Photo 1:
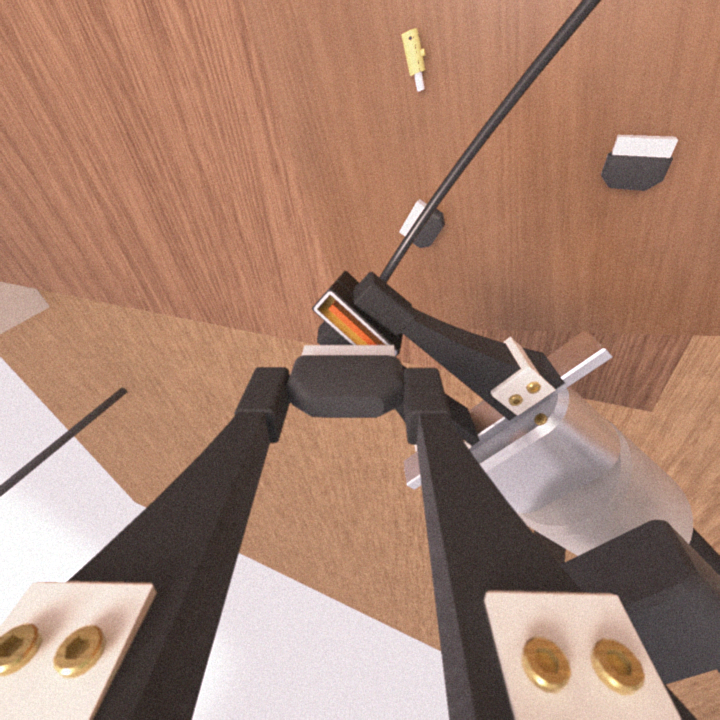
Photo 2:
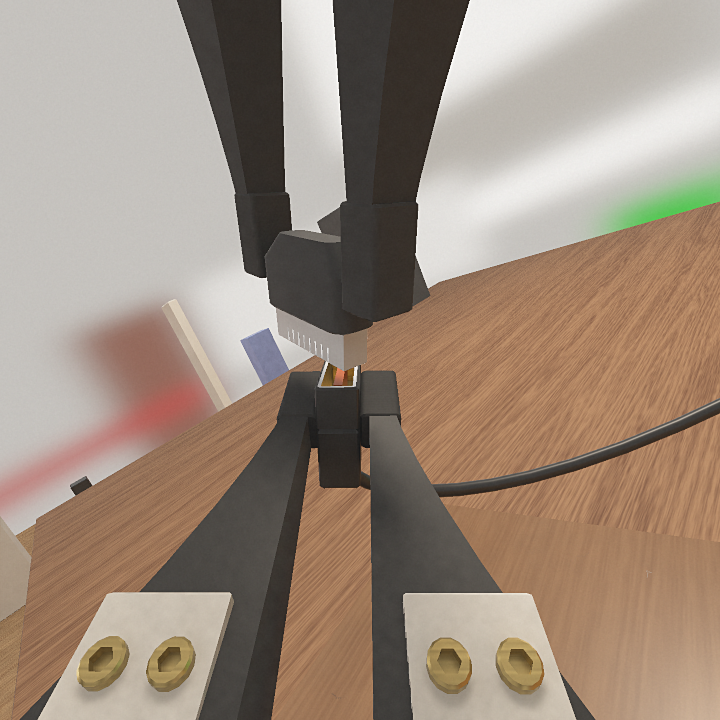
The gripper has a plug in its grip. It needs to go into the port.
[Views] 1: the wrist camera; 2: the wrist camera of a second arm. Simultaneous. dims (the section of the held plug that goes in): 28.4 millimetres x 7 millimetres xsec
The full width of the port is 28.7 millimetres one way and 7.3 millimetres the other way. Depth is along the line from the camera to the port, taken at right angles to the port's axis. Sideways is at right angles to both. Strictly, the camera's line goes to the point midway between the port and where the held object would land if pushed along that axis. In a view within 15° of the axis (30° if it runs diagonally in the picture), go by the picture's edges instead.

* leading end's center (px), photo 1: [349, 354]
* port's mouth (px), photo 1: [355, 331]
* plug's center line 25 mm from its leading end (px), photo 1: [344, 402]
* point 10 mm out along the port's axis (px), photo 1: [350, 343]
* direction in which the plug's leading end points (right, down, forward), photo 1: [0.03, -0.53, 0.85]
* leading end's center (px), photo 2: [319, 347]
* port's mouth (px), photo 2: [340, 367]
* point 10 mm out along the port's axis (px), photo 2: [339, 329]
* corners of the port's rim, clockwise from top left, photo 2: [331, 352], [356, 352], [352, 386], [320, 386]
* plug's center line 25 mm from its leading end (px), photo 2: [313, 245]
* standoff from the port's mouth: 6 mm
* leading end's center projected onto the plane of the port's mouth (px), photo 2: [320, 371]
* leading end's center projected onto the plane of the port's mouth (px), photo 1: [352, 346]
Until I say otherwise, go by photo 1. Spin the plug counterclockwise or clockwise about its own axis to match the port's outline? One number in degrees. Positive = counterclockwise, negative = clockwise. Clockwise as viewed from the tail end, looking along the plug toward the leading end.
-42
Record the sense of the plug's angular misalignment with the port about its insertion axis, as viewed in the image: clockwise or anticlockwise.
anticlockwise
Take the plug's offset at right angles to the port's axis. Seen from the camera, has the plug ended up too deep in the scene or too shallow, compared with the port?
Too deep
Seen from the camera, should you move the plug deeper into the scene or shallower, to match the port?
Shallower
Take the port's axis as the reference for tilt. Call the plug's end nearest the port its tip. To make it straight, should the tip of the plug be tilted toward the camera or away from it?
The tip should be tilted 2° away from the camera.
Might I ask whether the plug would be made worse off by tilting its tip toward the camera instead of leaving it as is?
Yes
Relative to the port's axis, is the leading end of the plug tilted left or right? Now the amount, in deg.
left, 9°
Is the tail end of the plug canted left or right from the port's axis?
right
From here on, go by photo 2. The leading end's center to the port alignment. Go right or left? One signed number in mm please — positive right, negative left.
5
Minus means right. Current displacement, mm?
5 mm
